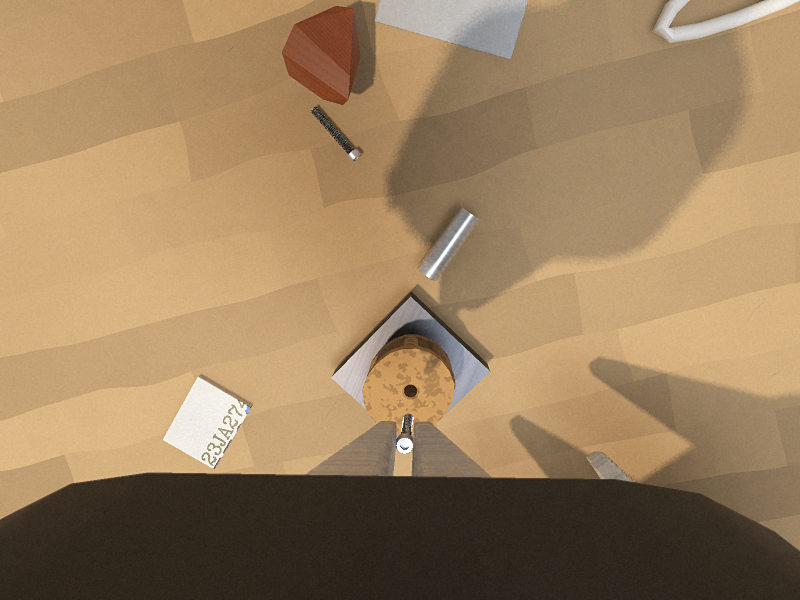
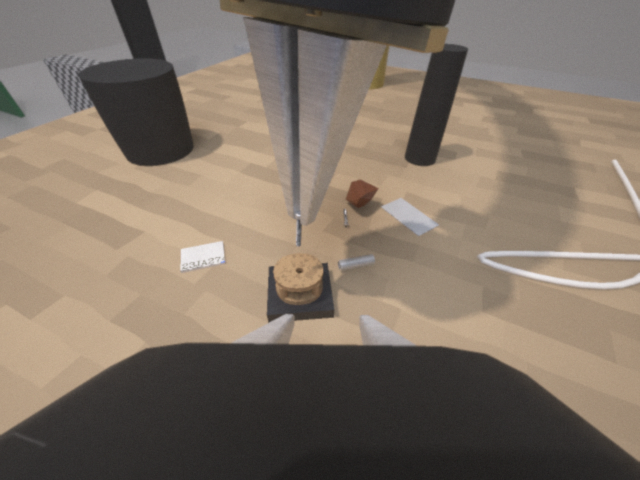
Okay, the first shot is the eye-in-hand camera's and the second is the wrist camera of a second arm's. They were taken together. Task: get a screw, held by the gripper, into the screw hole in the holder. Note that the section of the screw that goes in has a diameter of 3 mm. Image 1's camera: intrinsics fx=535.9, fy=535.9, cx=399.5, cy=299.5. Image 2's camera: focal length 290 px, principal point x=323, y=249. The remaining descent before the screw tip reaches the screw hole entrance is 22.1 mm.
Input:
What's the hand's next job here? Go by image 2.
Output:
Swing the screw's tail end 4° left and 5° closer to the camera, pivoting on its tip. Then guide it straight in.
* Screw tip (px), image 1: x=408, y=417
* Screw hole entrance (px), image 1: x=410, y=391
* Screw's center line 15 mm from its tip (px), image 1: x=406, y=435
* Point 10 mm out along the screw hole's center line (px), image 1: x=409, y=403
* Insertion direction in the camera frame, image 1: [0.05, -0.20, 0.98]
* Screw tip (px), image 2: x=298, y=245
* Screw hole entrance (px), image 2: x=299, y=269
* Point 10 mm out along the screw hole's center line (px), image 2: x=299, y=259
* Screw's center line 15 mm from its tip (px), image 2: x=299, y=224
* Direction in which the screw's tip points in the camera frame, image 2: [-0.08, 0.75, 0.65]
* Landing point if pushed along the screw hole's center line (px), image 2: x=300, y=269
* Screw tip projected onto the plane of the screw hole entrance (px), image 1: x=410, y=390
